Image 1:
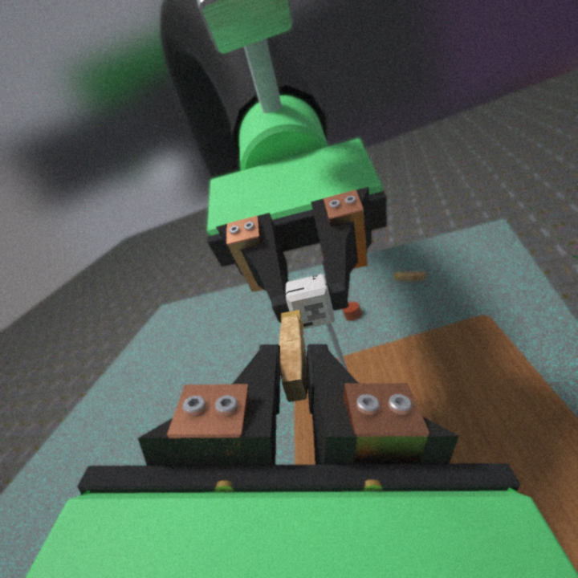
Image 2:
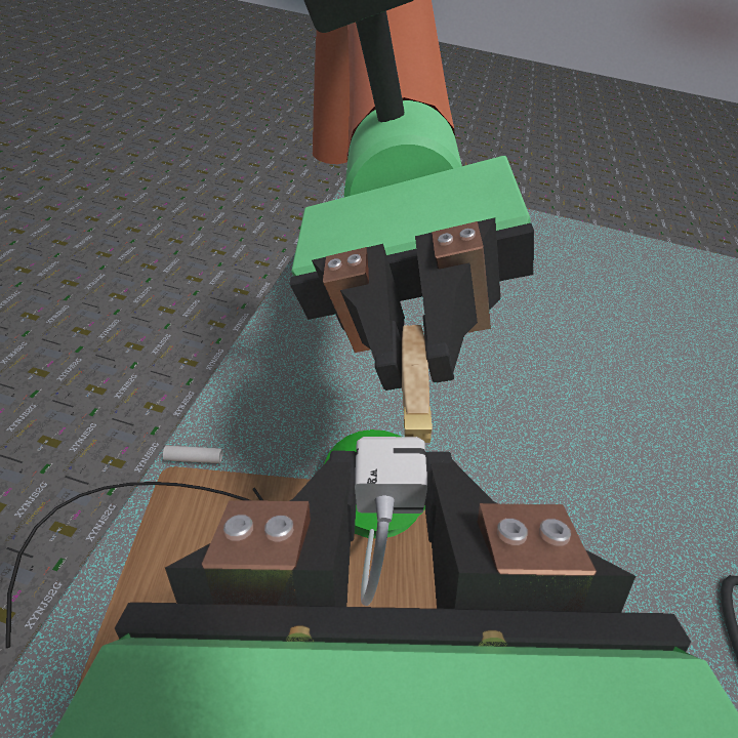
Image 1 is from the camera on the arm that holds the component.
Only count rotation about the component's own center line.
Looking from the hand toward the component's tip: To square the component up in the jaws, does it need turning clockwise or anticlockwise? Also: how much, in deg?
Clockwise, 13°
